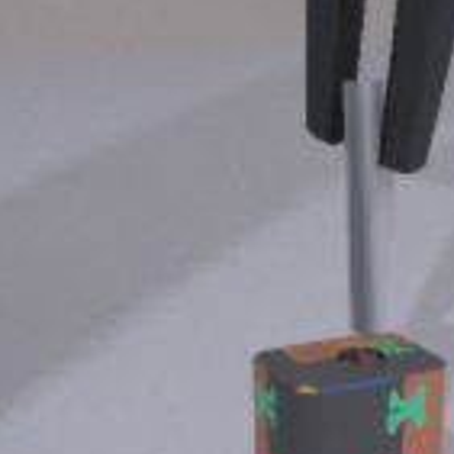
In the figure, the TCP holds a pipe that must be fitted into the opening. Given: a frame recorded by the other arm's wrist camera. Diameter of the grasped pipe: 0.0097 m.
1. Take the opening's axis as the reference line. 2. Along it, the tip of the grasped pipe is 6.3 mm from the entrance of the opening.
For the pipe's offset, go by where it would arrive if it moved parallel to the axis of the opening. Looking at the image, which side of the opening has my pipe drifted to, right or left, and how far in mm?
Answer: Right, 2.3 mm
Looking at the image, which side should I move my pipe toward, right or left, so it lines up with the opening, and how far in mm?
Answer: Left, 2.3 mm
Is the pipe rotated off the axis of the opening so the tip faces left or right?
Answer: right
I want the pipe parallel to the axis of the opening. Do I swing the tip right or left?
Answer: left
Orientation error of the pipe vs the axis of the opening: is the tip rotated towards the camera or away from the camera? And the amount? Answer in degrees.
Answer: towards, 12°
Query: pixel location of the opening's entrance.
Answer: x=361, y=356
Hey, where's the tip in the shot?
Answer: x=372, y=330
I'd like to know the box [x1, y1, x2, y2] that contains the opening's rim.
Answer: [336, 347, 386, 365]
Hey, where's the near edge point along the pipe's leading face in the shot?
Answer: x=372, y=333
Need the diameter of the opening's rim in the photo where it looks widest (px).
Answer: 50 px
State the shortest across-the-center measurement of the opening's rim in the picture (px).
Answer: 17 px
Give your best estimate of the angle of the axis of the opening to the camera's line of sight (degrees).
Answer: 70°
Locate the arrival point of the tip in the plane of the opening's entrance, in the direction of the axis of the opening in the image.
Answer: x=372, y=359
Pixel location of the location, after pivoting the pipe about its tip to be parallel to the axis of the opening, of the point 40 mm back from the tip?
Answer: x=376, y=131
